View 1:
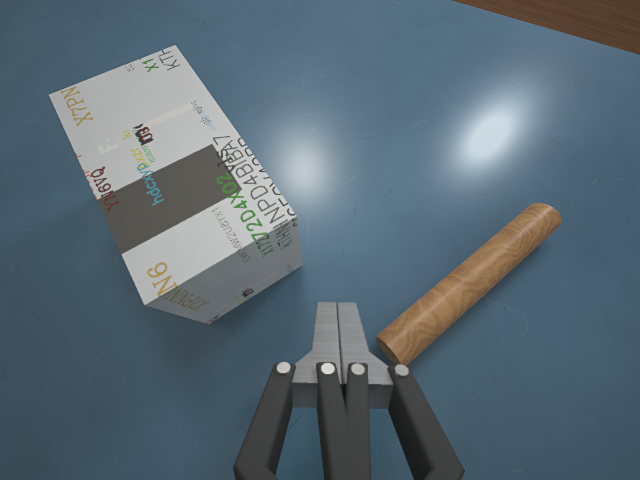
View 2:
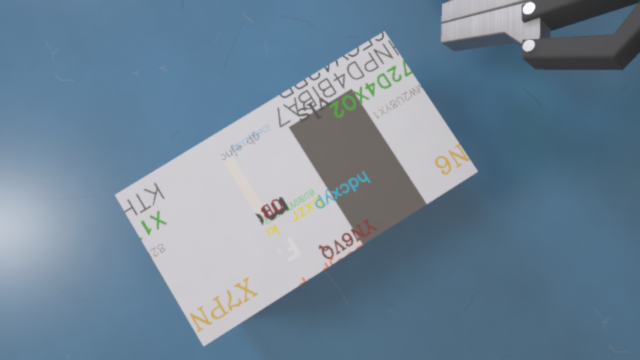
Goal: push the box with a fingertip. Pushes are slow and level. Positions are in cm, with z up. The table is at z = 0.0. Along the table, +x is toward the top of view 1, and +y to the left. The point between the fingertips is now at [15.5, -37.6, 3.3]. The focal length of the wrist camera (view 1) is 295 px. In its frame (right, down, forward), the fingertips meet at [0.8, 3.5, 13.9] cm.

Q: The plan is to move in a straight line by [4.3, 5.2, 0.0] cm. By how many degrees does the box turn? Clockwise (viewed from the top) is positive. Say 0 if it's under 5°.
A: 0

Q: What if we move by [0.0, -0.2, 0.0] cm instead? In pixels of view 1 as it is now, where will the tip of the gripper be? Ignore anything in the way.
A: [339, 313]

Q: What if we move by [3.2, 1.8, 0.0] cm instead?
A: [300, 249]

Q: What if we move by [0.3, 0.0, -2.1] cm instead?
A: [333, 313]

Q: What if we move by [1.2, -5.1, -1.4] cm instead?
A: [428, 295]

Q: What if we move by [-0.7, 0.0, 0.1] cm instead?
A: [336, 328]

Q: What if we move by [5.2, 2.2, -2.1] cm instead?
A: [294, 230]

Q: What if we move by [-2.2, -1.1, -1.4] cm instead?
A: [356, 362]
